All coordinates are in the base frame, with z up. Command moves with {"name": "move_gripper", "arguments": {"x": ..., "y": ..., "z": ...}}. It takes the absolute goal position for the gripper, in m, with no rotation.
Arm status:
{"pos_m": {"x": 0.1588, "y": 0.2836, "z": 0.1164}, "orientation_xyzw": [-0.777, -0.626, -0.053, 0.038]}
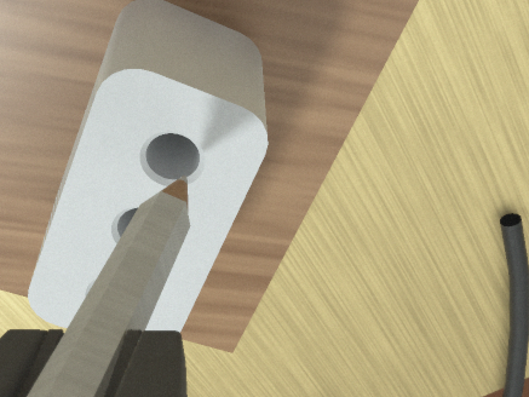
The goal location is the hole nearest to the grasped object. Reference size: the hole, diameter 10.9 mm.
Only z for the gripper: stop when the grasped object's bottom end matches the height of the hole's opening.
{"name": "move_gripper", "arguments": {"x": 0.1588, "y": 0.2836, "z": 0.1093}}
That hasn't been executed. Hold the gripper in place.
{"name": "move_gripper", "arguments": {"x": 0.1588, "y": 0.2836, "z": 0.1164}}
